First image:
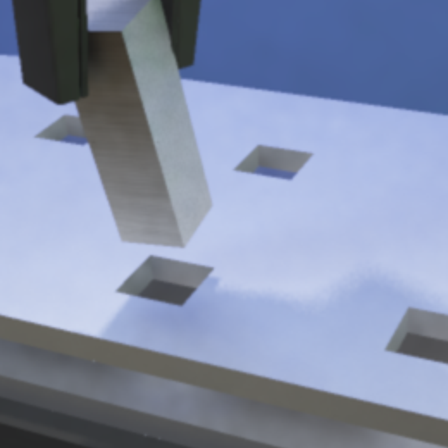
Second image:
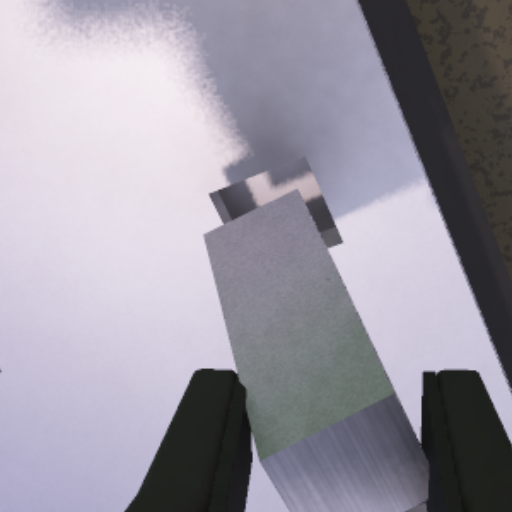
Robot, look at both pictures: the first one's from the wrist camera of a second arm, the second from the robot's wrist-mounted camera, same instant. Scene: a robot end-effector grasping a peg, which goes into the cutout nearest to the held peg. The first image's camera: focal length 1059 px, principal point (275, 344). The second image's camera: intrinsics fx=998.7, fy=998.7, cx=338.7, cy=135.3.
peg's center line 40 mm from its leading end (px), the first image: (115, 47)
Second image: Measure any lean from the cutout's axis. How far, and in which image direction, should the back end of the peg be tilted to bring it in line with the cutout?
10° to the left
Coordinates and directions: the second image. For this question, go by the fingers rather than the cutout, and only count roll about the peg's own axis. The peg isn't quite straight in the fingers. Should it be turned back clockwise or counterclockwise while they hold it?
It should be turned back clockwise, 23 degrees.
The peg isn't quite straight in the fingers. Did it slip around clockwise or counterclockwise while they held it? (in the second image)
It slipped around counterclockwise, 23 degrees.
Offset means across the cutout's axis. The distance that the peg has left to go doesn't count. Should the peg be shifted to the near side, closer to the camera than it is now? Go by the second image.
No
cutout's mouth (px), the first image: (165, 279)
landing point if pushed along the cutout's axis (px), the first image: (173, 281)
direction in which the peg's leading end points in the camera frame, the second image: [-0.24, -0.38, 0.90]
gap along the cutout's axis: 14.3 mm
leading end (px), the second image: (271, 251)
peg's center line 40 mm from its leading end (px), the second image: (337, 430)
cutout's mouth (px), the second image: (277, 218)
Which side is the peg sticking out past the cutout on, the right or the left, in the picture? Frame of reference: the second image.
left
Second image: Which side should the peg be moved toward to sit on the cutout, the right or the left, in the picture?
right
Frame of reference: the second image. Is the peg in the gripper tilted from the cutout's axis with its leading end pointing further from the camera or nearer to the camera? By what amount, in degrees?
nearer, 1°
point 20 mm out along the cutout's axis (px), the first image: (156, 197)
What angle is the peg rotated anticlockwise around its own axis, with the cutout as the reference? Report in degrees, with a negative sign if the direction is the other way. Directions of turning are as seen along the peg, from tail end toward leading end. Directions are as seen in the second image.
1
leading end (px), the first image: (167, 223)
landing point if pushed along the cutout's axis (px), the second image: (271, 208)
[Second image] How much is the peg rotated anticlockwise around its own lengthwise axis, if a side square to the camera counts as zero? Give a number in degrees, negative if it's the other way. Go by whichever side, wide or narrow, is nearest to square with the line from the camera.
6
